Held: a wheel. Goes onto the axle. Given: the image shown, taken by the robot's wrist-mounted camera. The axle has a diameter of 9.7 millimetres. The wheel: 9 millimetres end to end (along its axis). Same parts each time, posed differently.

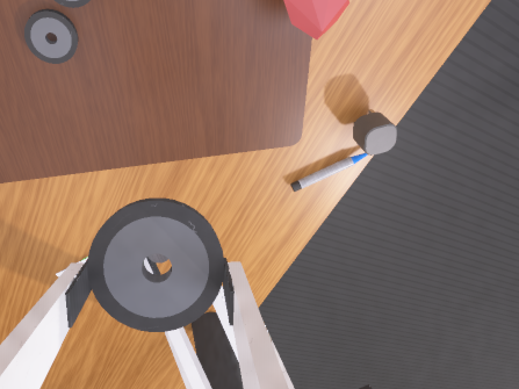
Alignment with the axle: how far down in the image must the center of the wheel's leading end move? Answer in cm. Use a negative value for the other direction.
-0.24
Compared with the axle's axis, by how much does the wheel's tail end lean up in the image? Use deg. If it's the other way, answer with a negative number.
-2
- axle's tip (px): (159, 250)

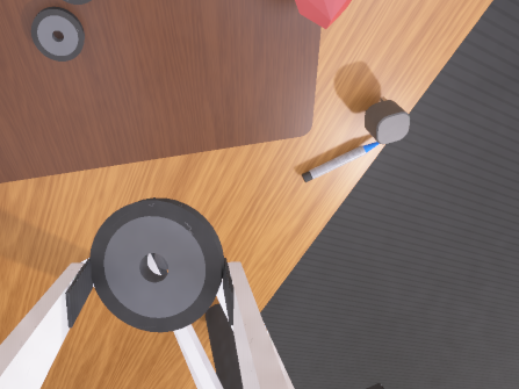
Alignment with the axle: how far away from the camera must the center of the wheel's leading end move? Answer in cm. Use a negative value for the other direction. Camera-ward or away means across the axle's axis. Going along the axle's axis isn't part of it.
0.03
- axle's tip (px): (166, 257)

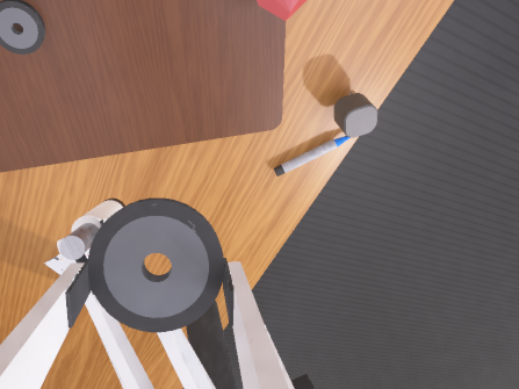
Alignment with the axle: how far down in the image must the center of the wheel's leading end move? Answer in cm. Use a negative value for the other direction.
-0.32
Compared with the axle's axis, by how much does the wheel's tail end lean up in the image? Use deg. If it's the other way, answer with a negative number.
2
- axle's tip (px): (72, 247)

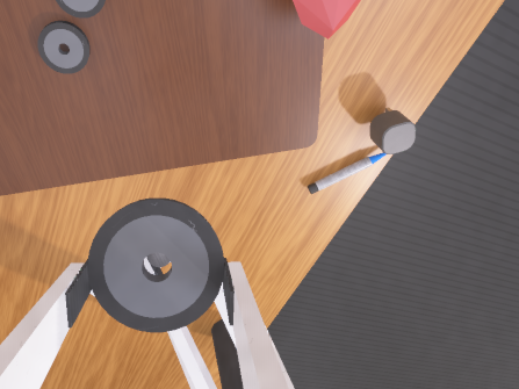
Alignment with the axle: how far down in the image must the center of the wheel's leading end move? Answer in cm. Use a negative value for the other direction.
-0.15
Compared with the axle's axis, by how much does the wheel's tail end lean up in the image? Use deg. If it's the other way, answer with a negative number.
0
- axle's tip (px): (159, 254)

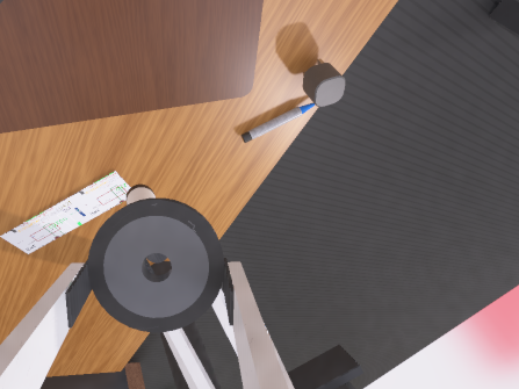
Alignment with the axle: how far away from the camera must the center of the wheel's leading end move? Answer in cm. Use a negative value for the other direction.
-0.16
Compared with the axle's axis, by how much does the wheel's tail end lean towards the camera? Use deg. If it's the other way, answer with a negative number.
11
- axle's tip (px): (157, 251)

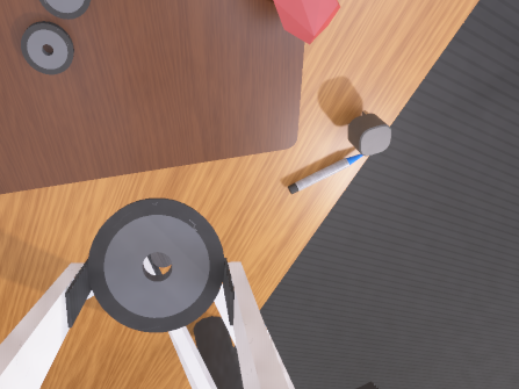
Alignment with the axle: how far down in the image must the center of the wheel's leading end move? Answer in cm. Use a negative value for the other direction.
-0.01
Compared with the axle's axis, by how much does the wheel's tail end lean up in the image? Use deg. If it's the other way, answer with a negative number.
1
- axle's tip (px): (162, 255)

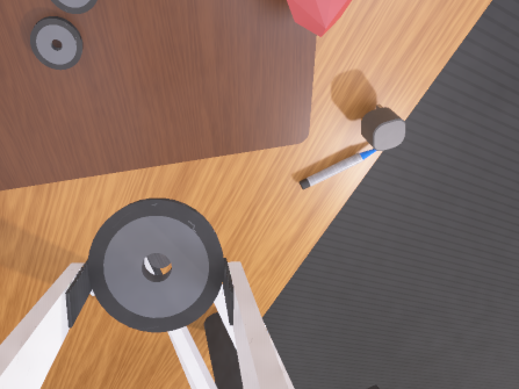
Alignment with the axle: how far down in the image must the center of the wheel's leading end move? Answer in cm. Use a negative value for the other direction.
0.00
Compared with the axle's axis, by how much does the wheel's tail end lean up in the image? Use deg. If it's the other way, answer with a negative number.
0
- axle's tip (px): (160, 256)

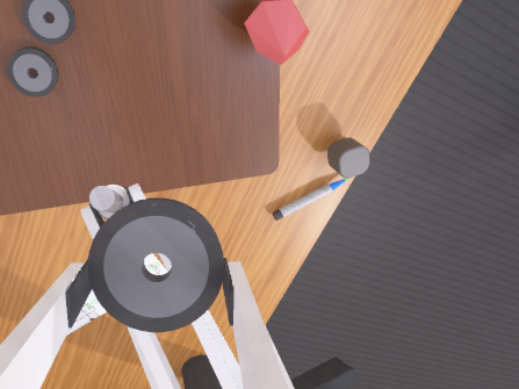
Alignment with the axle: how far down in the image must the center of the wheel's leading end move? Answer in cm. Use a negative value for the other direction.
-2.41
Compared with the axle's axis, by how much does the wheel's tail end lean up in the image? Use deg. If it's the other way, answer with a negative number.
-9
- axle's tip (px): (102, 198)
